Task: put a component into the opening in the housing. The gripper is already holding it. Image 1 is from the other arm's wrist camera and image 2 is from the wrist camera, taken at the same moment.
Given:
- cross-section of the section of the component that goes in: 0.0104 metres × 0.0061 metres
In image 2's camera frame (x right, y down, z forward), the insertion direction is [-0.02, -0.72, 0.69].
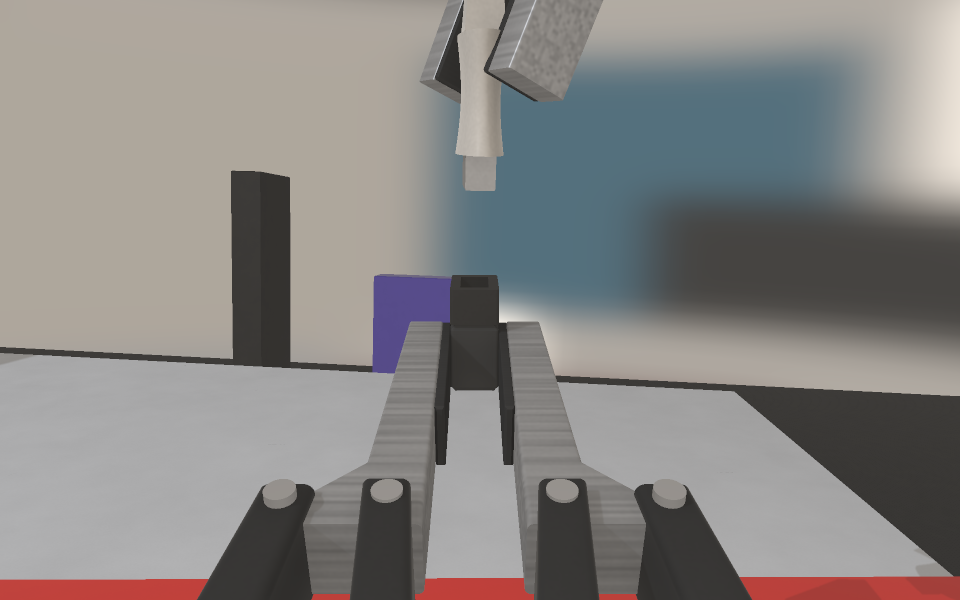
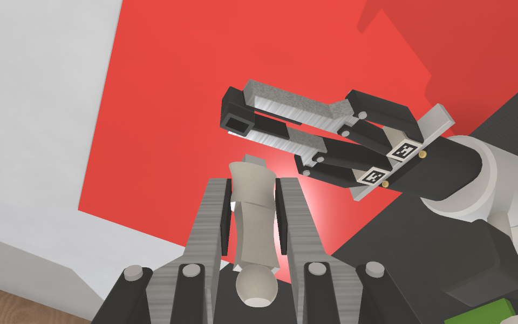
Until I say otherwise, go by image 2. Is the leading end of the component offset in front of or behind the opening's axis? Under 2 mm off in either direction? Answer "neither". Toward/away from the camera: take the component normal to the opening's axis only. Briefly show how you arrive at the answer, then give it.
Image 2: leading end at [252, 160], opening at [237, 125]
Image 1: leading end at [478, 188], opening at [474, 282]
Let g be the gap along the axis, d the offset away from image 2's camera, and s the offset to the right in image 2
s ≈ 7.8 mm
In image 2 it looks 16.4 mm out along the axis: 0.65 g + 0.76 d - 0.02 s = 16.4
In image 1 it looks 19.4 mm out along the axis: 0.97 g - 0.1 d - 0.2 s = 19.4
Solving: g = 21.9 mm, d = 3.0 mm
=> behind

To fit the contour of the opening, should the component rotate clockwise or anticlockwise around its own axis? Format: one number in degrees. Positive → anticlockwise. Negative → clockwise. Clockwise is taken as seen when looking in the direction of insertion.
-4

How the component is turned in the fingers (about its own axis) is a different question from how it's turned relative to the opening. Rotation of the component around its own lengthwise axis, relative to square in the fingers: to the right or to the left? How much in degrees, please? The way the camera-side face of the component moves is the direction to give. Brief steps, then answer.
Across its leading end, its midline runs from [243, 157] to [262, 163]
Square in the fingers, that would run from [242, 161] to [263, 160]
So it's rolled about 25° to the right
=> right, 25°

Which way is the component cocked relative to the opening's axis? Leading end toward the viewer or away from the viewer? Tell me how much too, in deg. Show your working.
Leading end at [252, 160]
50 mm back along its center line: [256, 255]
If it were straight, that would be at [254, 256]
The difference has a component of 1.4 px toward the viewer
At about 1.33 px/mm, that's 1.4 / 1.33 = 1.1 mm
Its tail end leans asin(1.1 / 50) = 1° that way, so its leading end points away from the viewer
=> away, 1°
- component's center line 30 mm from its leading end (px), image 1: [482, 34]
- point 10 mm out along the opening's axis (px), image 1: [474, 238]
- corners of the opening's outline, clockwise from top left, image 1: [461, 276], [488, 276], [489, 287], [460, 287]
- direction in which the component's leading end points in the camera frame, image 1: [-0.02, 0.97, 0.25]
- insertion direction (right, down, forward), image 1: [0.00, 0.97, 0.25]
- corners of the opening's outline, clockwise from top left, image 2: [230, 117], [249, 124], [243, 133], [225, 125]
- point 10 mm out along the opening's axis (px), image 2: [236, 138]
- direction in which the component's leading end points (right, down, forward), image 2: [-0.03, -0.71, 0.71]
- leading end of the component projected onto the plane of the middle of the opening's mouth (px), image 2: [252, 130]
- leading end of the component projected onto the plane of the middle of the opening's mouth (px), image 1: [478, 290]
